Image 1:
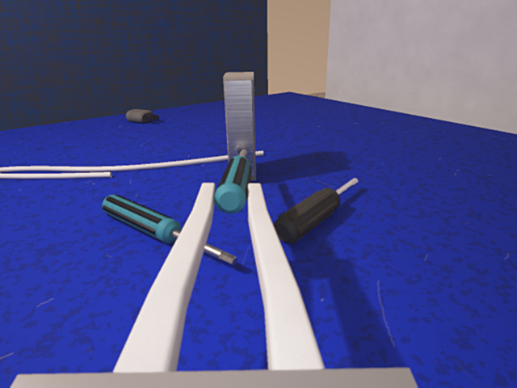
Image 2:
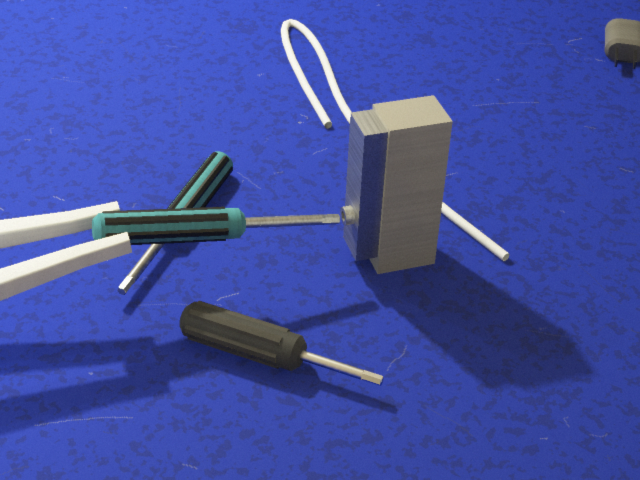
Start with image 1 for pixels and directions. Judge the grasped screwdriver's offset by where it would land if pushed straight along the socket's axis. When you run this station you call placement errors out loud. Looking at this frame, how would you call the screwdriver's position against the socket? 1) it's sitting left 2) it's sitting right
2

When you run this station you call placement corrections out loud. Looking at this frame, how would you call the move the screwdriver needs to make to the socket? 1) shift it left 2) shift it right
1

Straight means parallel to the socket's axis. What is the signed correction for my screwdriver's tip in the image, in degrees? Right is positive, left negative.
-2.5°

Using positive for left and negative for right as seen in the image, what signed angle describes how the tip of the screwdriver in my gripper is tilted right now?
-2.5°

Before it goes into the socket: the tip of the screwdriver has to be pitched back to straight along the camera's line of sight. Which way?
Toward the lens

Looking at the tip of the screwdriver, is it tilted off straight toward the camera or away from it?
Away

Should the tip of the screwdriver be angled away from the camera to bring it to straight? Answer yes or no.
no
